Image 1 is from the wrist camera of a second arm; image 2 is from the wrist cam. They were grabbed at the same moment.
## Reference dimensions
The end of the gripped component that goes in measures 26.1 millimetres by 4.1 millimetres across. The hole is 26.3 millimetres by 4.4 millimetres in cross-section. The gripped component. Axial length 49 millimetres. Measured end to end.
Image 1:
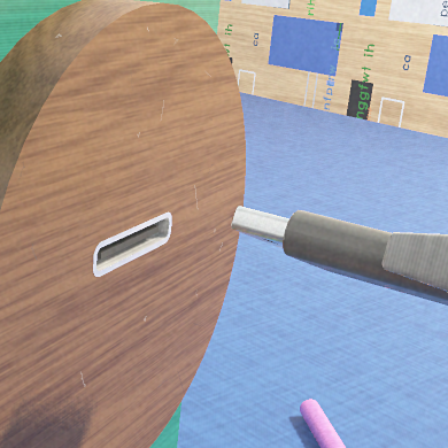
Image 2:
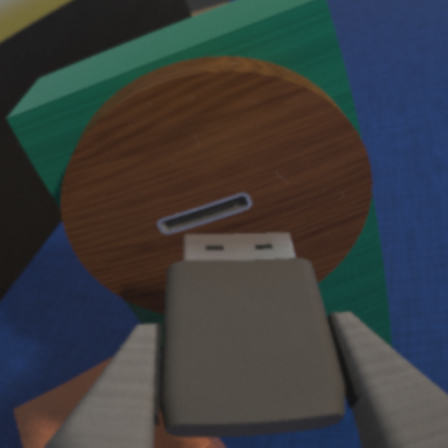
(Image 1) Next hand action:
Tilt the gripped component's back end 2° toward the top of the picture, pivoting on its leading end. Turn it 22° counterclockwise, as seen from its back end. Shift the gripped component 7.9 mm toward the bottom of the picture and 6.9 mm to the near side. Then guide it straight in.
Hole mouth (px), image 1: (135, 242)
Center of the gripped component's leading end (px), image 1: (259, 227)
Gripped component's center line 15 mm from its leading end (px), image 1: (337, 249)
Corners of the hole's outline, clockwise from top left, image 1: (97, 249), (169, 216), (167, 237), (95, 272)
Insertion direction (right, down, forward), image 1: [-0.85, -0.24, 0.47]
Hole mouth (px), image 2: (204, 214)
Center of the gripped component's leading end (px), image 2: (236, 239)
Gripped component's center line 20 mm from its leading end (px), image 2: (244, 303)
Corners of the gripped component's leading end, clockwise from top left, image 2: (183, 233), (290, 231), (288, 243), (183, 245)
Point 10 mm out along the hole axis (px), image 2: (206, 236)
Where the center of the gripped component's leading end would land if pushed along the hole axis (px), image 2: (228, 191)
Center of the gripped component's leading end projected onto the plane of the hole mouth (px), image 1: (161, 205)
